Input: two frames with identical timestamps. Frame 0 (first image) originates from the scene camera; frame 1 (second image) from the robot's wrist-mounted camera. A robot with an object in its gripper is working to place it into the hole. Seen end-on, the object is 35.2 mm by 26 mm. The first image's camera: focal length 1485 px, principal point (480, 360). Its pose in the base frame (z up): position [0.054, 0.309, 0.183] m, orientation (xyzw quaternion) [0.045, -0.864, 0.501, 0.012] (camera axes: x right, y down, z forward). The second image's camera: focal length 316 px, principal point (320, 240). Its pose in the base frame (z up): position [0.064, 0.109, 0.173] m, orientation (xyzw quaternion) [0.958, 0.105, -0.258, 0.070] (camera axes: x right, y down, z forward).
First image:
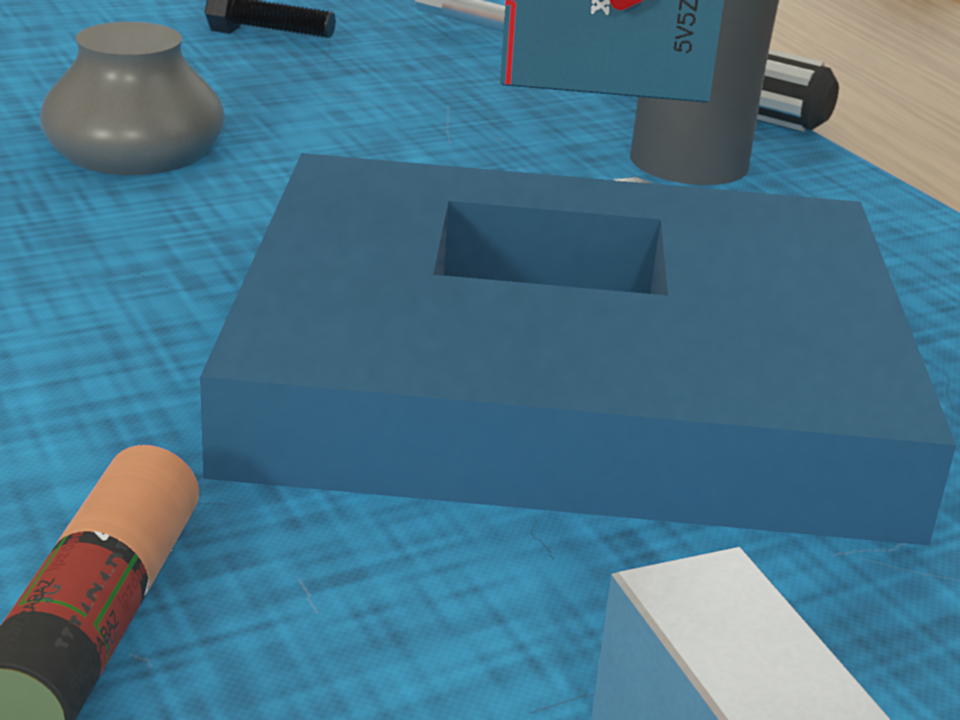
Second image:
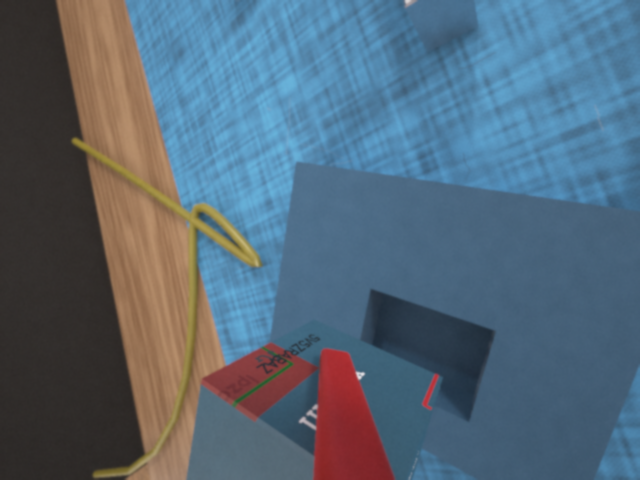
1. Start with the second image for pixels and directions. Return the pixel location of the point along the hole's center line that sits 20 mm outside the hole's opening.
(400, 376)
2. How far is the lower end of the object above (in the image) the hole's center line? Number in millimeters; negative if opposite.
2
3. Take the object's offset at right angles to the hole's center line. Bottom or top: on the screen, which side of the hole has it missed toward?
top
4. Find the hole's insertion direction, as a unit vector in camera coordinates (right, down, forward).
[0.51, -0.08, 0.86]
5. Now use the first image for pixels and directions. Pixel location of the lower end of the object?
(605, 67)
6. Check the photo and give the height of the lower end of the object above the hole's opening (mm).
36 mm
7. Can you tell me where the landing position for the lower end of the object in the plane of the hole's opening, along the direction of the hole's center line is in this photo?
(584, 251)
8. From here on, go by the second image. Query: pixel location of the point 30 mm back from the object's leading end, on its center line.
(298, 466)
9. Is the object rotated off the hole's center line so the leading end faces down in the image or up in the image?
Down
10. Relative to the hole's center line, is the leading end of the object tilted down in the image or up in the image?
Down
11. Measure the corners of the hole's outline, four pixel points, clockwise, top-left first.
(370, 288), (496, 330), (469, 422), (354, 367)
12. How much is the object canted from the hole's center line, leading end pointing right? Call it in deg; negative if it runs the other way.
-1
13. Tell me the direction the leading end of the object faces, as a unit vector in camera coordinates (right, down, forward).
[0.49, -0.05, 0.87]
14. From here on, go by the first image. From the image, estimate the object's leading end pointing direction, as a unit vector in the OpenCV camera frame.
[-0.05, 0.85, 0.53]
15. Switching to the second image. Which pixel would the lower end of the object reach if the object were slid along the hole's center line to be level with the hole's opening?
(400, 341)
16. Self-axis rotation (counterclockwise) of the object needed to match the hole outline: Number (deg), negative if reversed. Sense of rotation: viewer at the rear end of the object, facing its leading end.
1
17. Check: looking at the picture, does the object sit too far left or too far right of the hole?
Too far left
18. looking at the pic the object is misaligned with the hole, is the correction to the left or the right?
to the right
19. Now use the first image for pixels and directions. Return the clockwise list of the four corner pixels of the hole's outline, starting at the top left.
(448, 200), (660, 219), (668, 295), (433, 274)
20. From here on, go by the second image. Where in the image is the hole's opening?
(416, 351)
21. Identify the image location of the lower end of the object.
(361, 389)
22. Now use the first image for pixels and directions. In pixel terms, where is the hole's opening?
(552, 245)
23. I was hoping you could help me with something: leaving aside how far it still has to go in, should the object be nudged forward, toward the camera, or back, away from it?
back
